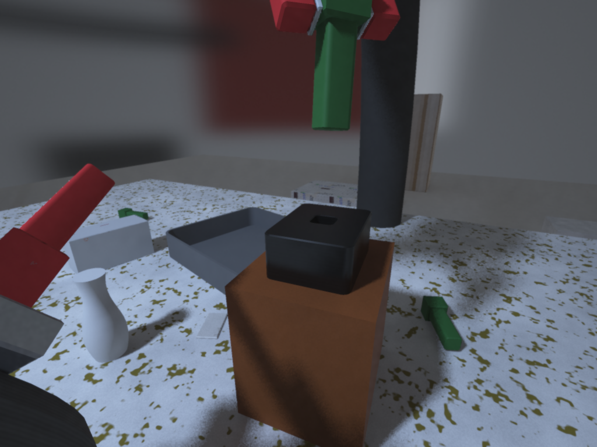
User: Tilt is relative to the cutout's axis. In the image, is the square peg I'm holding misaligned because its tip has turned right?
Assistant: No
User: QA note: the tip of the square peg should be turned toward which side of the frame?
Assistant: Right
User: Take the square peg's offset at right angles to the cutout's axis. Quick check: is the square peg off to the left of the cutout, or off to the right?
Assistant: It's off to the right.
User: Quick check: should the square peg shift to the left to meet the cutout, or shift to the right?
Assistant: It should shift to the left.
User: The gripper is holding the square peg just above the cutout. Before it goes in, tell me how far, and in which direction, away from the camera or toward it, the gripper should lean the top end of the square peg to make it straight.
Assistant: 6 degrees, toward the camera
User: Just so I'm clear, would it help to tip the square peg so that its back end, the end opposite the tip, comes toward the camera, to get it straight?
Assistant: Yes
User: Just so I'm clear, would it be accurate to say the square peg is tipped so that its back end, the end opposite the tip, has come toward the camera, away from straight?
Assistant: No
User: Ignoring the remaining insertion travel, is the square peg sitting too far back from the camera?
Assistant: No.
